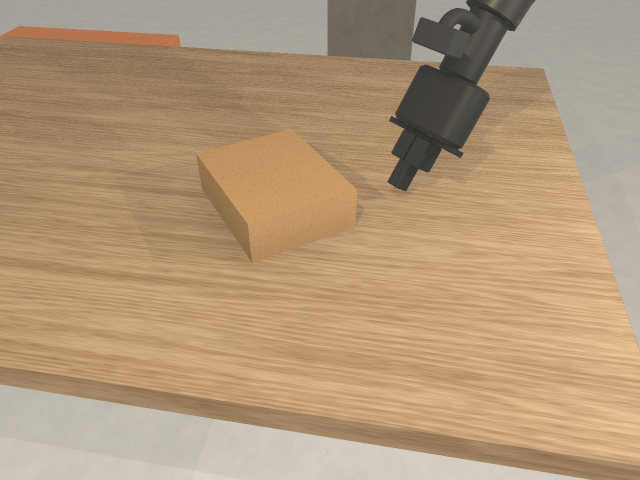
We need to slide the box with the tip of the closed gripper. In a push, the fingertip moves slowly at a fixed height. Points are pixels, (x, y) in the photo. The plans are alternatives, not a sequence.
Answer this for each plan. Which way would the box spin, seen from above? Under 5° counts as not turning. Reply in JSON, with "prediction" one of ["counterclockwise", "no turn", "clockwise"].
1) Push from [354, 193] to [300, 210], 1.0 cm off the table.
{"prediction": "clockwise"}
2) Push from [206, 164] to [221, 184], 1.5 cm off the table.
{"prediction": "counterclockwise"}
